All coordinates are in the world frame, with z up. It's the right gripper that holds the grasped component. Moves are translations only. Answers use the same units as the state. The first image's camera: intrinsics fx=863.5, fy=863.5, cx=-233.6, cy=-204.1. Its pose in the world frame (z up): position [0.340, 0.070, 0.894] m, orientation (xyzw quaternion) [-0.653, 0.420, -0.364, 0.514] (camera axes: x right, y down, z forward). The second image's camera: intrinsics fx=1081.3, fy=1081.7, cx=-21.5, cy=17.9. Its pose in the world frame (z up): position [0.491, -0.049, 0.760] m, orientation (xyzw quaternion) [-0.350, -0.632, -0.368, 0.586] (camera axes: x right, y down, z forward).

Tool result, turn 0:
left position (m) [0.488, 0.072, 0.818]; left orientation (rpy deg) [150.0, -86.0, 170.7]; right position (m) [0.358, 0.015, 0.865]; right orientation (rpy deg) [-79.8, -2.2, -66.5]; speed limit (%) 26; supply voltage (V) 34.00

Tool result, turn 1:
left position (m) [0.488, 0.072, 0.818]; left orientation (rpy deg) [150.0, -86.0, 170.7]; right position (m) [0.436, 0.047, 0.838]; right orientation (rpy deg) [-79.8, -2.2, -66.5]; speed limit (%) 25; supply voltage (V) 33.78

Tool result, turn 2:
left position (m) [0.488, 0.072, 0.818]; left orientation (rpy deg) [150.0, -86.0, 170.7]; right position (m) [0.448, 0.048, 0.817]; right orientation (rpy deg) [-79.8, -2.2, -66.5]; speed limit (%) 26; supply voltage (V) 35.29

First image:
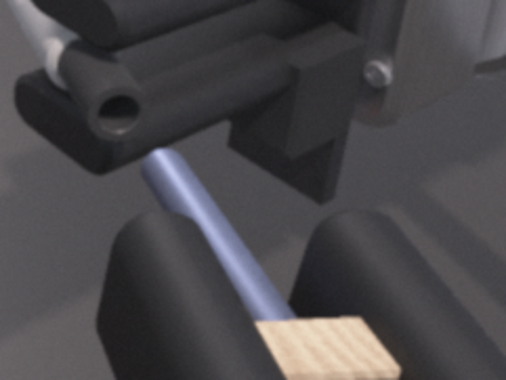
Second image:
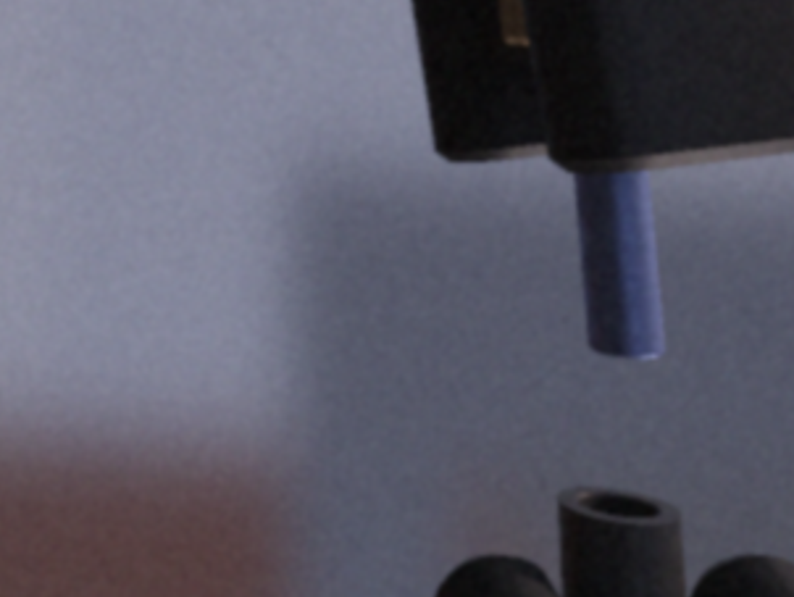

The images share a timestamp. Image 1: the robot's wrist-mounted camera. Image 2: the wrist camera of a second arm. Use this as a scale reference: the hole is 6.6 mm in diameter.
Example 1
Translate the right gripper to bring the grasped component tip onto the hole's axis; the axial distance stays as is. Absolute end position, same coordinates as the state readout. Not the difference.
[0.448, 0.048, 0.815]
